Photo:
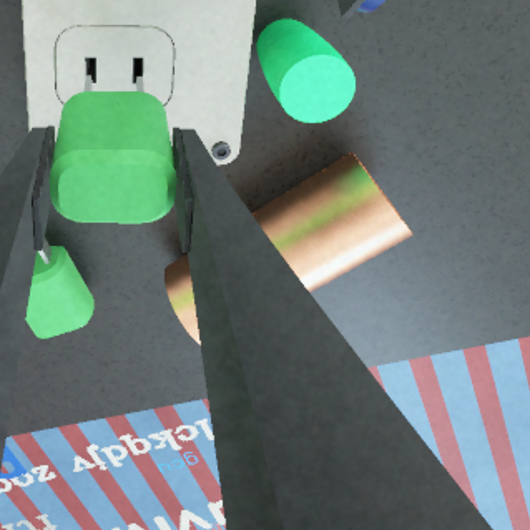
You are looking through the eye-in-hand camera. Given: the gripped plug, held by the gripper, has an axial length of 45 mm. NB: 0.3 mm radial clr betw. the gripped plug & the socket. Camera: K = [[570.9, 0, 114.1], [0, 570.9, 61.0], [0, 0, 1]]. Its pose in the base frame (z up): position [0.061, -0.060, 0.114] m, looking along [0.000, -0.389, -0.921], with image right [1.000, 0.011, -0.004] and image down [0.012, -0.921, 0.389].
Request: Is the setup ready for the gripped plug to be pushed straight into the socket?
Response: Yes. It's lined up and straight, so push it straight in.
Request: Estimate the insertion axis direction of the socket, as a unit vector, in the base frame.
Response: [0.00, 0.00, -1.00]
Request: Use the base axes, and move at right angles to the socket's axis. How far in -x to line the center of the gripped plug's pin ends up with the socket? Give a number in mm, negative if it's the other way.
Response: 0.0
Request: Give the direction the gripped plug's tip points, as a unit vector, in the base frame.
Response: [0.00, 0.00, -1.00]
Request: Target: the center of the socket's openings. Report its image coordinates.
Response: [114, 70]
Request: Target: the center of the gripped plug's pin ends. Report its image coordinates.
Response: [114, 86]
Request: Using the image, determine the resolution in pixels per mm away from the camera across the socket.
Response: 3.4
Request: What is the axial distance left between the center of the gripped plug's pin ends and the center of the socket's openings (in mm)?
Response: 10.1 mm
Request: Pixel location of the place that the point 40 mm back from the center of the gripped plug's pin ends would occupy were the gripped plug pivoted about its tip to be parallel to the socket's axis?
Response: [113, 178]
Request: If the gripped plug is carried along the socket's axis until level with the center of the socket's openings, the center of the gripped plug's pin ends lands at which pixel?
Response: [114, 70]
